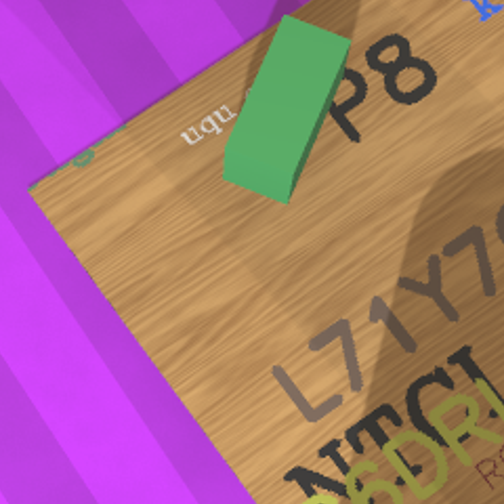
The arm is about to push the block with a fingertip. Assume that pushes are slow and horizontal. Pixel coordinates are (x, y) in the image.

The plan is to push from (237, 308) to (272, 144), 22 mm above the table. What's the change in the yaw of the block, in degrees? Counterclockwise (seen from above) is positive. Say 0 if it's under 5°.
0
